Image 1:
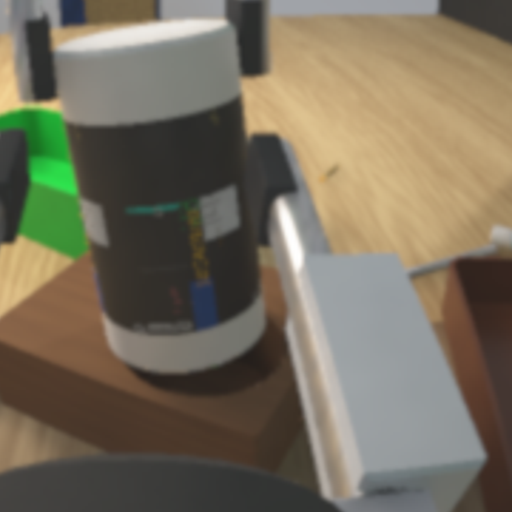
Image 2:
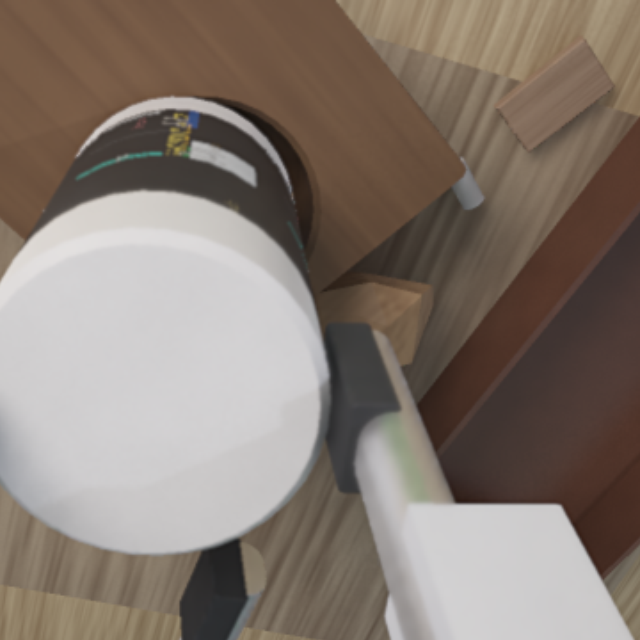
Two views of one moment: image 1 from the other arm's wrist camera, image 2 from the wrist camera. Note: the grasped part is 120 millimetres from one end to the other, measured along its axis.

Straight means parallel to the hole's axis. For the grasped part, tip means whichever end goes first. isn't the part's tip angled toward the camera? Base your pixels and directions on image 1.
yes

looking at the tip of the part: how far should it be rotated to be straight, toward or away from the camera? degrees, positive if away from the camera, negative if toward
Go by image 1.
+4°

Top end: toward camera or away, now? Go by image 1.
away

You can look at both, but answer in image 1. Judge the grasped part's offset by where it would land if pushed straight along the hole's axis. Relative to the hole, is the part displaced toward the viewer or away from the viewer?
Away from the viewer

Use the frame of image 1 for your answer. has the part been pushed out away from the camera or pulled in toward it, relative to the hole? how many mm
pushed out away from the camera, 2 mm

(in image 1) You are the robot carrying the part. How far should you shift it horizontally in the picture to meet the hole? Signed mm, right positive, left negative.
+7 mm

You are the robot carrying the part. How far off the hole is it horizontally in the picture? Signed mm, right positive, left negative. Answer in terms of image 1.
-7 mm

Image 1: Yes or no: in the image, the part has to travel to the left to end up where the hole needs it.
No

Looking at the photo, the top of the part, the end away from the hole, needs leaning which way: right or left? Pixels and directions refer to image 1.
right

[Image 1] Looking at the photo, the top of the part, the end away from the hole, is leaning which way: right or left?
left

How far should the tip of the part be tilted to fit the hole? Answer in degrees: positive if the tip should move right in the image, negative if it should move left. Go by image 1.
-5°
